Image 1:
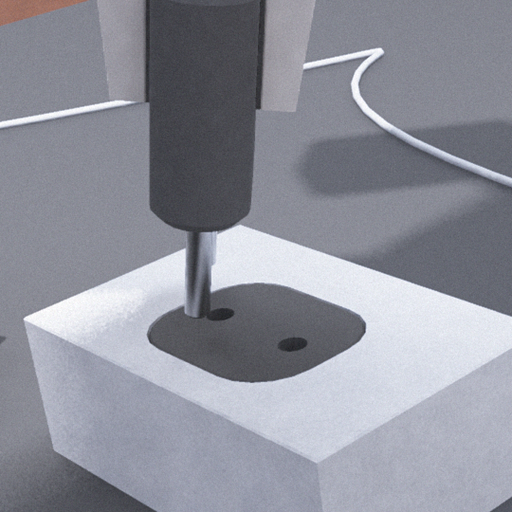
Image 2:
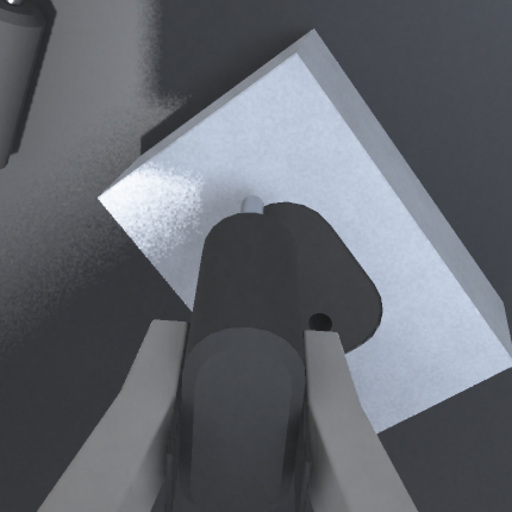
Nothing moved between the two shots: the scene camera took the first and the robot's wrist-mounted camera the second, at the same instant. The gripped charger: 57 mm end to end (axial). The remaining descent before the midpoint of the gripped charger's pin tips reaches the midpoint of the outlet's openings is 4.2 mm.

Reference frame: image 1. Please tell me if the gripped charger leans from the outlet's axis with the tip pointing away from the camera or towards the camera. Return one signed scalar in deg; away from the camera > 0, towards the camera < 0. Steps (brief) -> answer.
If it were straight, the gripped charger would be seen about 66° from end-on
It's seen about 62° from end-on
Its rear end leans 66 - 62 = 4° towards the camera, so its tip points away from the camera
=> 4
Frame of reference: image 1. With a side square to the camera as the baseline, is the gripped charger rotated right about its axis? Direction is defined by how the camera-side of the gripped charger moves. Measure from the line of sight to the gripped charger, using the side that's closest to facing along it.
no
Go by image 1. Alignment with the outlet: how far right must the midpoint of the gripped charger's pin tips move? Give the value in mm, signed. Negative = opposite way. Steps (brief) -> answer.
Tip at [200, 288], outlet at [255, 329]
Gap along the axis ≈ 4.2 mm
Pushed straight in, it lands at [204, 309]
Its miss has a component of 47.8 px left
Scale that way ≈ 5.78 px/mm
Offset = 47.8 / 5.78 = 8.3 mm
=> 8.3
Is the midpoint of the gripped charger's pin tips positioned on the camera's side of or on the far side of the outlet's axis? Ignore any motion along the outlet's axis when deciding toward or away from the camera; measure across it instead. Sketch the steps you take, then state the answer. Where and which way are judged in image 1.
Image 1: tip at [200, 288], outlet at [255, 329]
Image 2: tip at [249, 248], outlet at [293, 289]
Let g be the gap along the axis, d the offset away from image 1's camera, and s the offset to the right in image 1
s ≈ -8.3 mm
In image 1 it looks 8.4 mm out along the axis: 0.9 g + 0.44 d + 0.01 s = 8.4
In image 2 it looks -5.2 mm out along the axis: 0.47 g - 0.85 d - 0.24 s = -5.2
Solving: g = 4.2 mm, d = 10.8 mm
=> far side
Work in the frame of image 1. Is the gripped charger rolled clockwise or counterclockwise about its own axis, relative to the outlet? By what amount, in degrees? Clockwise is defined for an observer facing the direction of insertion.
clockwise, 42°
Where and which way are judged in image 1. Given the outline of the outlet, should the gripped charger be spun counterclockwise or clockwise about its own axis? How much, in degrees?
counterclockwise, 42°
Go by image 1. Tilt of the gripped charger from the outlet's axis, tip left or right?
left
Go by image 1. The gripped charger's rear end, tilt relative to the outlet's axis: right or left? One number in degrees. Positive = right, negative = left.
9
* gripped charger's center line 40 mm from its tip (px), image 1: [206, 67]
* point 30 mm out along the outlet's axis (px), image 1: [231, 162]
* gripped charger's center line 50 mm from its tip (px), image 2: [240, 408]
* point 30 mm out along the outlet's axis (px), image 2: [269, 367]
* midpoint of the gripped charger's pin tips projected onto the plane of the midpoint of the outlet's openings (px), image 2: [253, 239]
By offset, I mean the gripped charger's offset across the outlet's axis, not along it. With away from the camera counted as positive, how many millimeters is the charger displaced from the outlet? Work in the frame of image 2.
-7.3 mm
